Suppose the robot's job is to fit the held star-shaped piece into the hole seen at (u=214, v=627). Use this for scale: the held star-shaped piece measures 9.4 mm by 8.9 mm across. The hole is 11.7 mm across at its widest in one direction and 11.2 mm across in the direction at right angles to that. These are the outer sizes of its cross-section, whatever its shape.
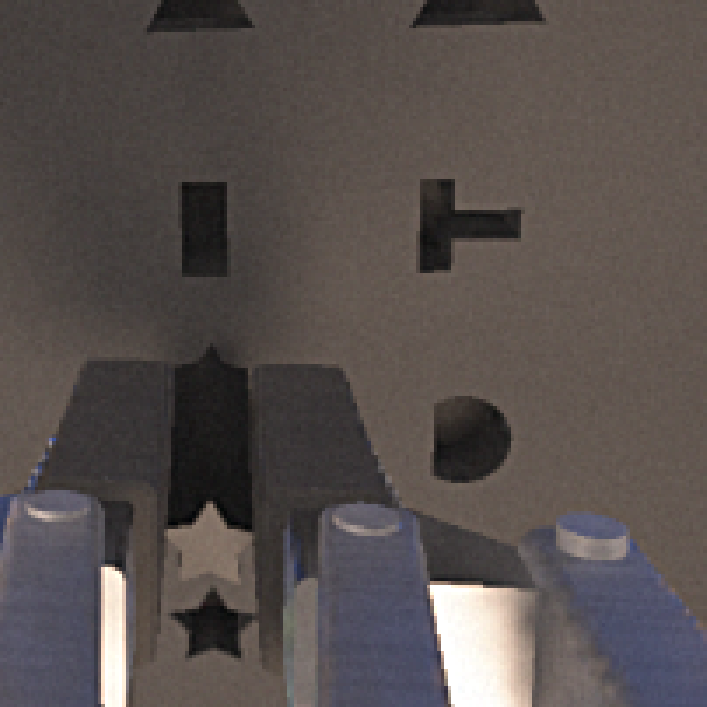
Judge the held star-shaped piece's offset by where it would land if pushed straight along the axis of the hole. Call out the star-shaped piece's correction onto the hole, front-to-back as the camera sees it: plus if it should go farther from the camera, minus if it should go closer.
+36 mm
